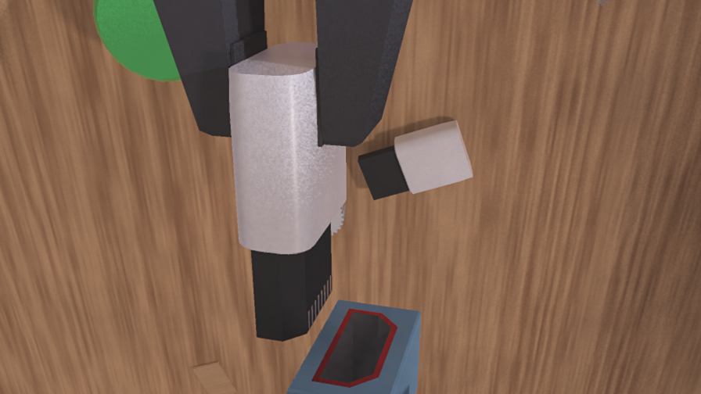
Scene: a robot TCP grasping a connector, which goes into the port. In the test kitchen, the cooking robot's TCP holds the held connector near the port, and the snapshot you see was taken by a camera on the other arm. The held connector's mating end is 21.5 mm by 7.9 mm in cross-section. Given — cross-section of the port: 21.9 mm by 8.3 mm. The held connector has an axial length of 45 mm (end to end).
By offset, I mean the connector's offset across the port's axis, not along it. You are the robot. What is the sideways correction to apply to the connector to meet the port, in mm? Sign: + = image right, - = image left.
+10.9 mm
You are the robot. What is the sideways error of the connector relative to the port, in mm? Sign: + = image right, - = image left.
-10.9 mm
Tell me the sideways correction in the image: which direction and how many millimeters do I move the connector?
Right, 10.9 mm
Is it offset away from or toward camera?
Away
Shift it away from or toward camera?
Toward
